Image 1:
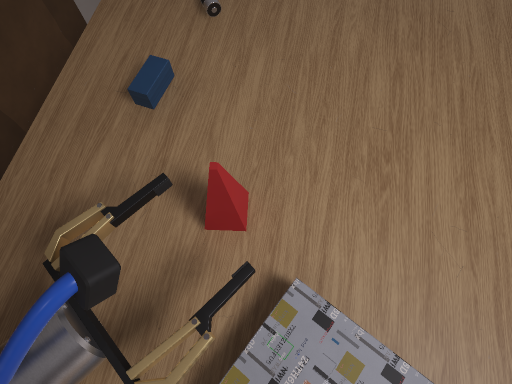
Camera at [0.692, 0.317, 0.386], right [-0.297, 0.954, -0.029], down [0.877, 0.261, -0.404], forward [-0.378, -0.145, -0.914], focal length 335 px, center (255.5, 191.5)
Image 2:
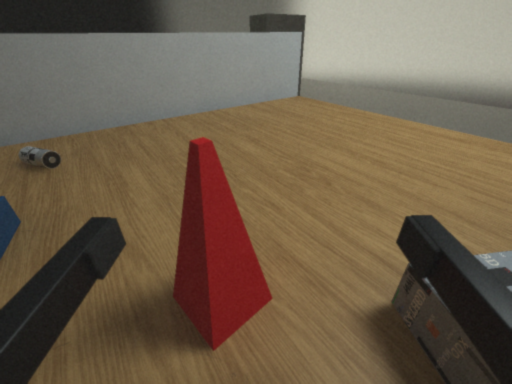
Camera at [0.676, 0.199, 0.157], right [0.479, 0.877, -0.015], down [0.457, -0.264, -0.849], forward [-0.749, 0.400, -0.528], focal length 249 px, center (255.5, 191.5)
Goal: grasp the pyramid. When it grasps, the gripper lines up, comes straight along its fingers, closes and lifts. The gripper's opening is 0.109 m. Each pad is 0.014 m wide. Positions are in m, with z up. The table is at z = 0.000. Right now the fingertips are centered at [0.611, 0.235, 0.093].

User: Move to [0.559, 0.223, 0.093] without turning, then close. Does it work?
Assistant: Yes

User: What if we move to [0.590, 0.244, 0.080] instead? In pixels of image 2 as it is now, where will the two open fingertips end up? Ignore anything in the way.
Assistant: [146, 220] and [365, 218]

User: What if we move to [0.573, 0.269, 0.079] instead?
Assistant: [185, 193] and [371, 191]
